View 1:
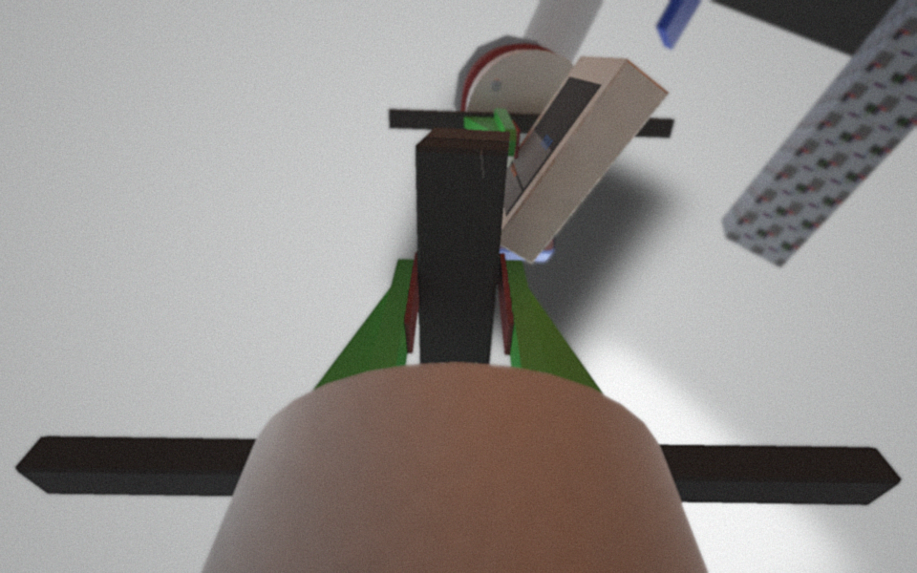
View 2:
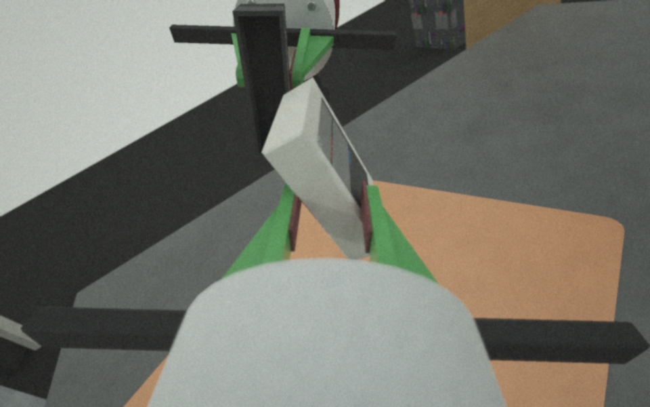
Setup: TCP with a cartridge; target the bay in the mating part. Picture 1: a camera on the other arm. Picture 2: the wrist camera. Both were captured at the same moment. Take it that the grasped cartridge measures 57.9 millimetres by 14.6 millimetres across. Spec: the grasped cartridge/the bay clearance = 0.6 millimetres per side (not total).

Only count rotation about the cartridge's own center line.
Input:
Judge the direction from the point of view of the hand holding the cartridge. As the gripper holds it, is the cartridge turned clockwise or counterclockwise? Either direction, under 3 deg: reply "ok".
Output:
counterclockwise
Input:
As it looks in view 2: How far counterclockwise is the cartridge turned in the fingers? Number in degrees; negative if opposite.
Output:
30
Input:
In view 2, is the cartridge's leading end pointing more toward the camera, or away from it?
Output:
away
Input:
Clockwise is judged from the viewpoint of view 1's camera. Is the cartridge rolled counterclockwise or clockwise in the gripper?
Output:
clockwise
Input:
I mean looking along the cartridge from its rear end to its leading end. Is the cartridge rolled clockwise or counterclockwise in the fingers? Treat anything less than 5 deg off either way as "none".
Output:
counterclockwise
